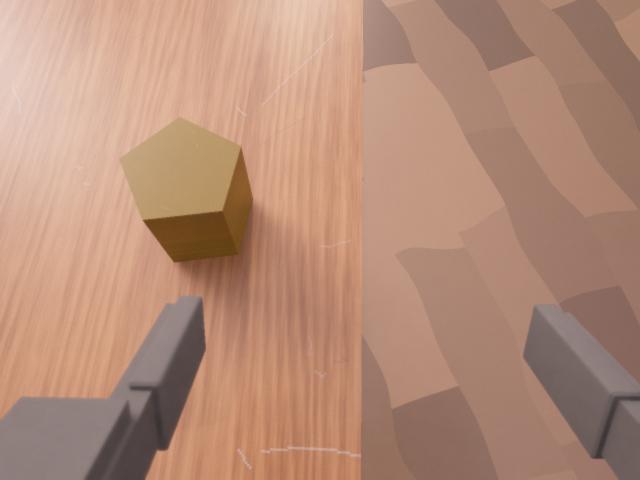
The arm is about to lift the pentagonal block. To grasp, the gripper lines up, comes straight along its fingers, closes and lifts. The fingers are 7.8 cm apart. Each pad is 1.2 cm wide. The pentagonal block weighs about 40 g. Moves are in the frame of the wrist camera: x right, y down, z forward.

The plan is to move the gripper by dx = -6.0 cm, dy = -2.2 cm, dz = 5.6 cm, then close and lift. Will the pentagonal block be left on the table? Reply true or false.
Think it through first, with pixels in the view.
Open fingertips: (76, 234) and (293, 240)
Their height above the table: 2.0 cm
Way in: clear.
The fingers overlap it by 0.9 cm from their tips.
Width at the pads: 2.8 cm
Once gripped, the pads press on it about 20° from head-on.
Weight: about 40 g
Center of mass: (193, 196)
The pads can hold that.
Answer: false

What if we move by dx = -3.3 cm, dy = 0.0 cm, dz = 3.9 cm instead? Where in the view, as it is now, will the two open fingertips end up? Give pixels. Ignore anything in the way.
(131, 301) and (371, 307)
